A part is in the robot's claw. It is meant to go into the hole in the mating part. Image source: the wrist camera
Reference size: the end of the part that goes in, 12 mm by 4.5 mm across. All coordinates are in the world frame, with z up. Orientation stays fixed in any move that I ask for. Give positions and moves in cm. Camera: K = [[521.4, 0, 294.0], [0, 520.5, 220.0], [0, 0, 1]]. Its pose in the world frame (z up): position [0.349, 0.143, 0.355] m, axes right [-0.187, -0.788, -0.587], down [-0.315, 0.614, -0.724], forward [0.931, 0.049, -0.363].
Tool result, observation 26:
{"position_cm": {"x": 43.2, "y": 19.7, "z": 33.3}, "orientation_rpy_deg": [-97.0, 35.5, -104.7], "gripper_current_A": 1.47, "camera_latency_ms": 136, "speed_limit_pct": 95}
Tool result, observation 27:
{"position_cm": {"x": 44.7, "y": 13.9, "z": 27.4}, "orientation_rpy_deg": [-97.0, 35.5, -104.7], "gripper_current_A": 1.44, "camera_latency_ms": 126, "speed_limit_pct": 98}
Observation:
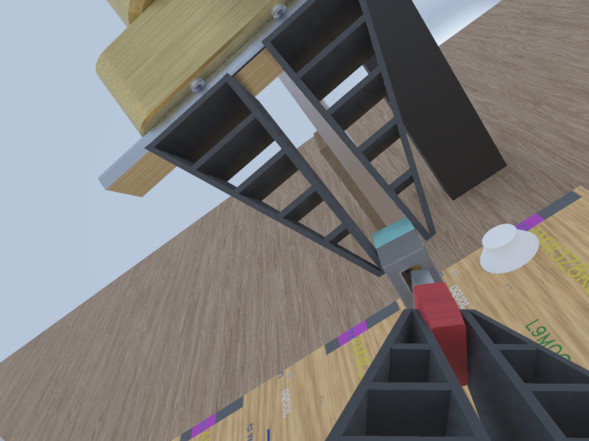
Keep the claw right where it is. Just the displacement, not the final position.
{"x": 0.0, "y": 0.0, "z": 0.0}
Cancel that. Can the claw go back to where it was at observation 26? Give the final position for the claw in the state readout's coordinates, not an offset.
{"x": 43.2, "y": 19.7, "z": 33.3}
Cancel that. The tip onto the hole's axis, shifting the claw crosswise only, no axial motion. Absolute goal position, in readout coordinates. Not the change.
{"x": 44.7, "y": 13.9, "z": 27.4}
